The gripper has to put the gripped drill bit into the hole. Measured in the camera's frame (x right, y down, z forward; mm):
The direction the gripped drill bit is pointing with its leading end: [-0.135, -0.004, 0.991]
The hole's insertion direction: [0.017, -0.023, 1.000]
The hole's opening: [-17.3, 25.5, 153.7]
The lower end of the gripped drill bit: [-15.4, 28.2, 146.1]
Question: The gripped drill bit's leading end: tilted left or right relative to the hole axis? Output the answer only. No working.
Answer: left

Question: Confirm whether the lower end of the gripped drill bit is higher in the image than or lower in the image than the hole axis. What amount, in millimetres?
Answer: lower, 2.4 mm

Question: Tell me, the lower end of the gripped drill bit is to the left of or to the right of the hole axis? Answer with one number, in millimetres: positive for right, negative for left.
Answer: 2.0

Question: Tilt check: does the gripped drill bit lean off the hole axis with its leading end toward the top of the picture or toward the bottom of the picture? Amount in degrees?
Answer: down, 1 deg
